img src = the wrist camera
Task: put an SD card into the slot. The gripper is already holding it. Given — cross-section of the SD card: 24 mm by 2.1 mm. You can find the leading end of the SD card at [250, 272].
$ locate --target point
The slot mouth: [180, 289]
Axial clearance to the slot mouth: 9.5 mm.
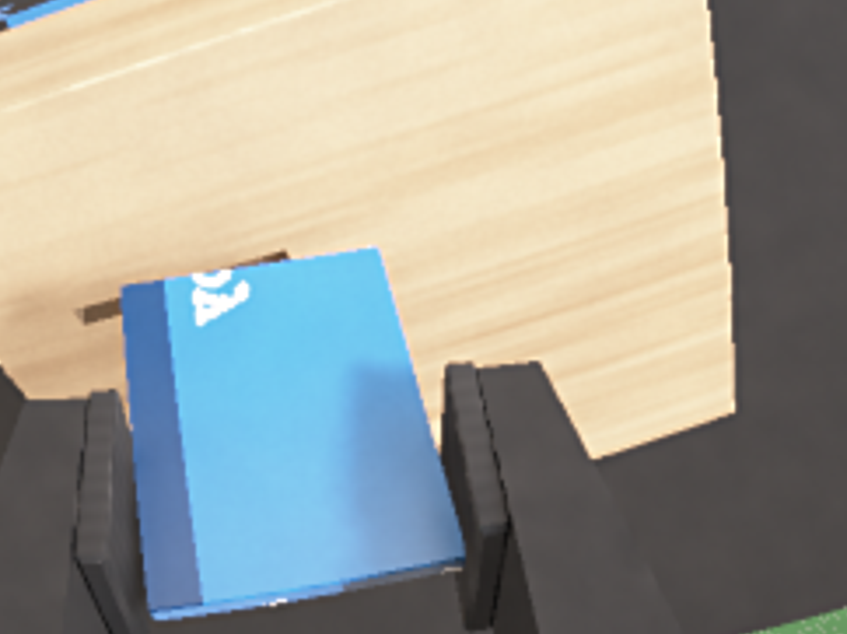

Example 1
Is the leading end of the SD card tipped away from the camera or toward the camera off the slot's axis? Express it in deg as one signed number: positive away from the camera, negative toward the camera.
-4.3
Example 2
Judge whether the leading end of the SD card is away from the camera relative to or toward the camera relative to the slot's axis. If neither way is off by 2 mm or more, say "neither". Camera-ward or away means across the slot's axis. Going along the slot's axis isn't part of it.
Toward
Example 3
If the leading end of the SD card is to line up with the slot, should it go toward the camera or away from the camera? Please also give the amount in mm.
Away, 12.1 mm
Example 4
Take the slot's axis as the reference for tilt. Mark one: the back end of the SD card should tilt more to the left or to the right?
left
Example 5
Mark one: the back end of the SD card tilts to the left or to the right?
right
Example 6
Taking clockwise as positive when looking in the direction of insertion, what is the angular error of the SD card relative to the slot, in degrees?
15.1°
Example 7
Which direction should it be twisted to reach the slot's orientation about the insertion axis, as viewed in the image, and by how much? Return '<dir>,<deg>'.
counterclockwise,15.1
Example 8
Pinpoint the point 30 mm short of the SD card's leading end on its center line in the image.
[305, 569]
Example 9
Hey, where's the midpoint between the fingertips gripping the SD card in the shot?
[288, 437]
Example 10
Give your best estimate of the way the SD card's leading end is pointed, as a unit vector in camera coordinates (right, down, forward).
[-0.18, -0.64, 0.74]
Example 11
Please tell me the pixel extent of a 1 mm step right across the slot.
9.4
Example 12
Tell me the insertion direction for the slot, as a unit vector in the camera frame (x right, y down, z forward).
[-0.10, -0.59, 0.80]
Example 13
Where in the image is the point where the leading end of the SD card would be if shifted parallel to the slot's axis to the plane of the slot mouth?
[245, 203]
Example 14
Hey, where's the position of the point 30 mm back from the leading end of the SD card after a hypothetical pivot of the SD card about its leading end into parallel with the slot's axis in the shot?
[272, 559]
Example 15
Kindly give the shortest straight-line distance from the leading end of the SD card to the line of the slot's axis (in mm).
13.9 mm
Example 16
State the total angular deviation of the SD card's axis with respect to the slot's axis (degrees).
6.5°
